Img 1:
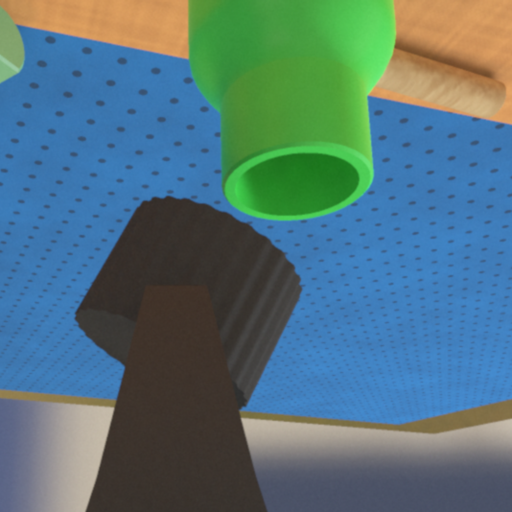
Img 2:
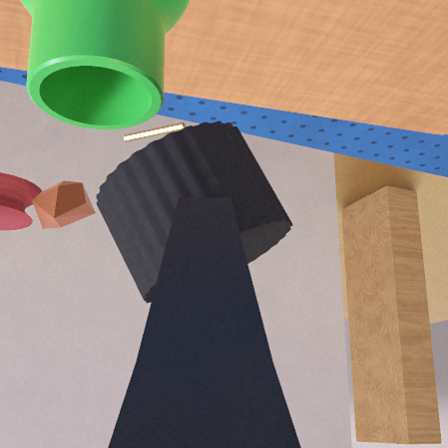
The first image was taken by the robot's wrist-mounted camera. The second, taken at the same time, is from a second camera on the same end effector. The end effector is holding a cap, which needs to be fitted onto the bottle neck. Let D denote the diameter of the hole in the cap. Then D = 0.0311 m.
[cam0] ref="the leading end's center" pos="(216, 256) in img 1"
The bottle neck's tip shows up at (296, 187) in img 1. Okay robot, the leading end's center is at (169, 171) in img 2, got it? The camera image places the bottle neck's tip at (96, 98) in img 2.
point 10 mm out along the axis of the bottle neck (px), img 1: (298, 232)
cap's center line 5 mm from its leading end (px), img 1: (204, 278)
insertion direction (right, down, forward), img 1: [0.00, -0.97, 0.25]
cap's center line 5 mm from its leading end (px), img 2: (179, 190)
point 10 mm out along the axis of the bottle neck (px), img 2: (94, 138)
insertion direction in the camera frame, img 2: [0.00, -0.97, 0.25]
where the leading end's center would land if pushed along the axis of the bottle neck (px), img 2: (171, 105)
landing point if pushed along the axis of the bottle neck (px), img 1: (215, 179)
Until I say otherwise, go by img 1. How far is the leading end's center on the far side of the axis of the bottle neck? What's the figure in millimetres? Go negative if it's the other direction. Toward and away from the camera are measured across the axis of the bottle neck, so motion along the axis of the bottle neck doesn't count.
-5
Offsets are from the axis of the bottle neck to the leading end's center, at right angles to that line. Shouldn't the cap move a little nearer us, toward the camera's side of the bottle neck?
No
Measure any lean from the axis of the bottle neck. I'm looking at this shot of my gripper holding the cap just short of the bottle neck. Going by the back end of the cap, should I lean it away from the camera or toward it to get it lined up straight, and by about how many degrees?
Away from the camera, 5°
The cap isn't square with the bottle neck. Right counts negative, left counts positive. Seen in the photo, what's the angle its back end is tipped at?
27°
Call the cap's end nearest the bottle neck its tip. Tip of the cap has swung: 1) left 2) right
2
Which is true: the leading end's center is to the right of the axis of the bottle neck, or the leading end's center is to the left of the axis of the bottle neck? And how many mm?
left, 16 mm
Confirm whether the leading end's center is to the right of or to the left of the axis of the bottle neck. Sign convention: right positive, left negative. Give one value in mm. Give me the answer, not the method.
-16
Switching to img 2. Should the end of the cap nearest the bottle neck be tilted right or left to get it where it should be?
right
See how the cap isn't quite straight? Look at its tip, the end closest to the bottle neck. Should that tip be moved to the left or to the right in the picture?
Right
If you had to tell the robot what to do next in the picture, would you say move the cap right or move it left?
I'd say move it left.
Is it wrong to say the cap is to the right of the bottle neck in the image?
No
